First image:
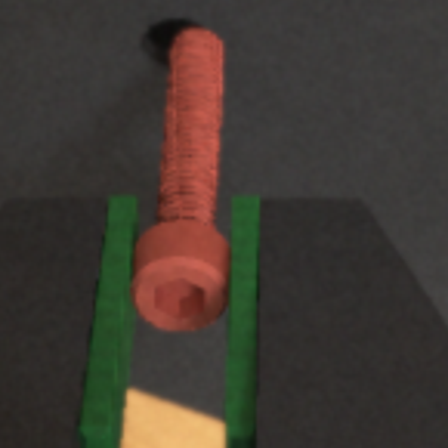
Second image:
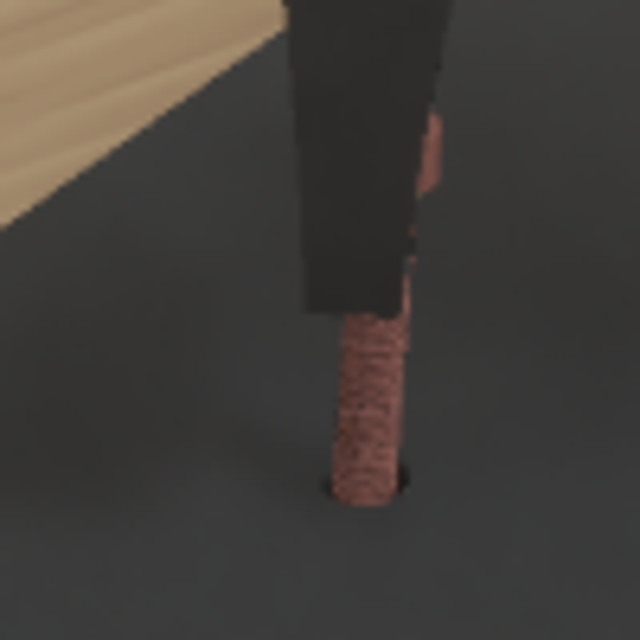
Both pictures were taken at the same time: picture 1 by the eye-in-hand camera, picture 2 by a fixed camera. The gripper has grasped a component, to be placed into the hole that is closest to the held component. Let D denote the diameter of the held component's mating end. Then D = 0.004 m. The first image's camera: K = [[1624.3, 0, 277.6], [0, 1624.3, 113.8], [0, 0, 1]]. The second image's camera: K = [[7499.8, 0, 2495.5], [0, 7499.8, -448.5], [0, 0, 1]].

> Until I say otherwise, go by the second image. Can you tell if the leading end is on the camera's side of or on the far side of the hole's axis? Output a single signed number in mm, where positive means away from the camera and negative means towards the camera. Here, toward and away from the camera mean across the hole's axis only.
-2

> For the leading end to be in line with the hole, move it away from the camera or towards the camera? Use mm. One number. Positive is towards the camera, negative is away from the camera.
-2

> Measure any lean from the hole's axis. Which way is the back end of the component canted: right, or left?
It's canted right.

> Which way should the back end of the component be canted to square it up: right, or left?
It should be canted left.
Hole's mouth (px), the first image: [175, 45]
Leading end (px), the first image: [197, 49]
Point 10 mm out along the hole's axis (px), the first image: [176, 141]
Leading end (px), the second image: [363, 490]
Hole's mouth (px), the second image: [367, 480]
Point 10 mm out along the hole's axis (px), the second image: [348, 354]
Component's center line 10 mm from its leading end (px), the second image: [373, 359]
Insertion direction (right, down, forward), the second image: [-0.02, 0.86, 0.50]
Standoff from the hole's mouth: 0 mm
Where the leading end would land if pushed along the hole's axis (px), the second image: [363, 496]
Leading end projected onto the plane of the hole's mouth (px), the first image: [197, 44]
